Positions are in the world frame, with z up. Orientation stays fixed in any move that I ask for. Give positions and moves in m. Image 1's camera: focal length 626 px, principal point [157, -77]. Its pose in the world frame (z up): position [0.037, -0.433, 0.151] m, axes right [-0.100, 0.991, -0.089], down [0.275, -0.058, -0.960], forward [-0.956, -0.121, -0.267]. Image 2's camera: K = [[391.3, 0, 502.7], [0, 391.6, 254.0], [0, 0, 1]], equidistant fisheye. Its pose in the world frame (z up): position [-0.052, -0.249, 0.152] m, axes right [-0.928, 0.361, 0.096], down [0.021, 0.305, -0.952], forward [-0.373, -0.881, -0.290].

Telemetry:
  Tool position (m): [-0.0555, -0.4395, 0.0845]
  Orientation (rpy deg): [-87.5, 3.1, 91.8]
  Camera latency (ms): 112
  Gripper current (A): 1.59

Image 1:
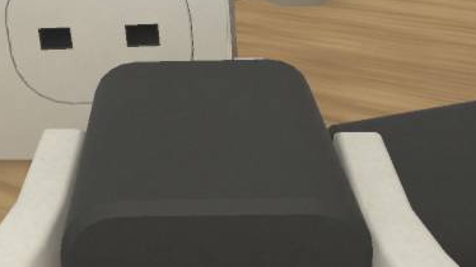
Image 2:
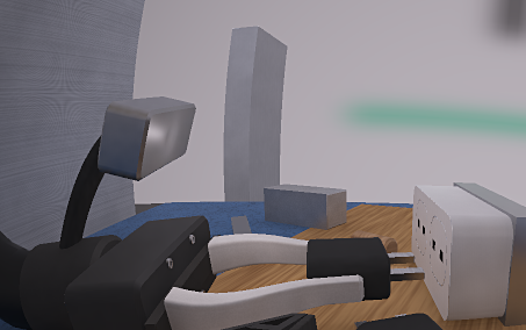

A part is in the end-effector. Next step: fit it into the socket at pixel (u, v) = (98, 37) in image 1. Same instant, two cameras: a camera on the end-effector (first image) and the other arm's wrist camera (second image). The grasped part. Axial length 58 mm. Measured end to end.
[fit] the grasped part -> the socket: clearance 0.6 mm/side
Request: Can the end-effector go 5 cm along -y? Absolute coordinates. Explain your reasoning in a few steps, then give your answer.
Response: Now at [-0.0555, -0.4395, 0.0845]
Move by [0.0000, -0.0500, 0.0000]
x: -0.0555 + 0.0000 = -0.0555
y: -0.4395 - 0.0500 = -0.4895
z: 0.0845 + 0.0000 = 0.0845
Answer: [-0.0555, -0.4895, 0.0845]
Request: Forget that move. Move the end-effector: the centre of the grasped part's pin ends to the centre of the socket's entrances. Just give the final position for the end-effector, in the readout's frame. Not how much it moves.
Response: [-0.0712, -0.4648, 0.0848]
